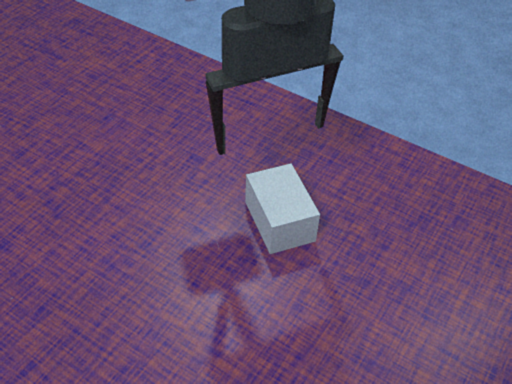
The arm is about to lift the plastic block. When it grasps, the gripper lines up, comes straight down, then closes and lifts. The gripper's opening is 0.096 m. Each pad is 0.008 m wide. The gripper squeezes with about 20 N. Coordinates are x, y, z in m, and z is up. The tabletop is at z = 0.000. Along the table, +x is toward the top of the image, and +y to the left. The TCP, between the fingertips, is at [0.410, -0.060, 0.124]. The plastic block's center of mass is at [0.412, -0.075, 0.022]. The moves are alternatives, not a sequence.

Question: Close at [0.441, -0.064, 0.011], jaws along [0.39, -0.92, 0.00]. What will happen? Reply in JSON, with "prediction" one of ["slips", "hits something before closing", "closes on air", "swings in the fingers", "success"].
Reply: {"prediction": "success"}

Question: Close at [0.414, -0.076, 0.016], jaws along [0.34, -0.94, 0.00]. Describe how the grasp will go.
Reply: It's held firmly, and lifts cleanly.

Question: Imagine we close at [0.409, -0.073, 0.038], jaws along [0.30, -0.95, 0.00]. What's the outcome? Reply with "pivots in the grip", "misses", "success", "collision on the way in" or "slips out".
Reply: success

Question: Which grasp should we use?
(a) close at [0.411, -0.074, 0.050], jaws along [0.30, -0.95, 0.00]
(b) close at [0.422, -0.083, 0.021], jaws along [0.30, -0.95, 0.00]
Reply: (b)

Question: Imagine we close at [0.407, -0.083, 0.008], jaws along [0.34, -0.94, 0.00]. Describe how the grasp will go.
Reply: It's held firmly, and lifts cleanly.

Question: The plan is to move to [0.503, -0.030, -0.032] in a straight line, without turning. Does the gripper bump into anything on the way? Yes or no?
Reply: Yes

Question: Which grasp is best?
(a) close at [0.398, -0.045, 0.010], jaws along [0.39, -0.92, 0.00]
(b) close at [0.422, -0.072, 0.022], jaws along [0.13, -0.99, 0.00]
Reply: (b)
